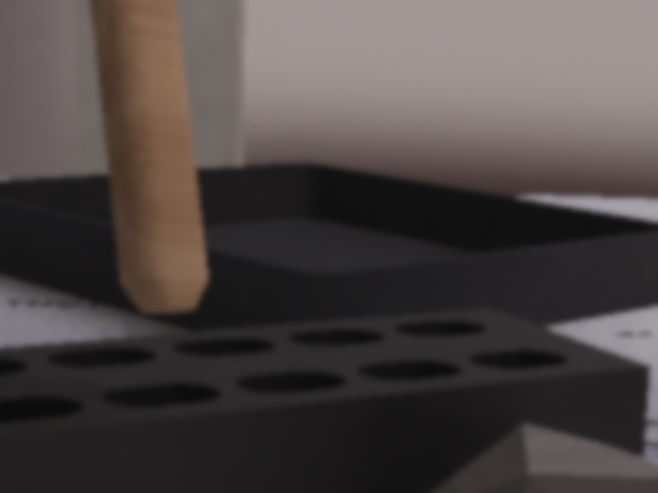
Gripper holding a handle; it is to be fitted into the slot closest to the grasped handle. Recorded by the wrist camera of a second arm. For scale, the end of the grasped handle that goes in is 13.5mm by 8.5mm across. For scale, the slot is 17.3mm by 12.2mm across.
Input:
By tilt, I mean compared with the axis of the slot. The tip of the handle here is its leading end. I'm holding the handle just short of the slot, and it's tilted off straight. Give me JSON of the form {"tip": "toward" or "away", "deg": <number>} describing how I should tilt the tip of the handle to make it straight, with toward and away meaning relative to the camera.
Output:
{"tip": "away", "deg": 17}

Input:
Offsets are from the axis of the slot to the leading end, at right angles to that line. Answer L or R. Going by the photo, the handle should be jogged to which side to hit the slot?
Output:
L

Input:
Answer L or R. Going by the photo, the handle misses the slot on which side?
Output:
R

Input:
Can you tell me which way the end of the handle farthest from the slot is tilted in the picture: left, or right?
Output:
Left

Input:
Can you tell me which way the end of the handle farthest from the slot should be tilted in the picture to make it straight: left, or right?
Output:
Right

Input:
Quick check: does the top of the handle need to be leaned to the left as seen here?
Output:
No.
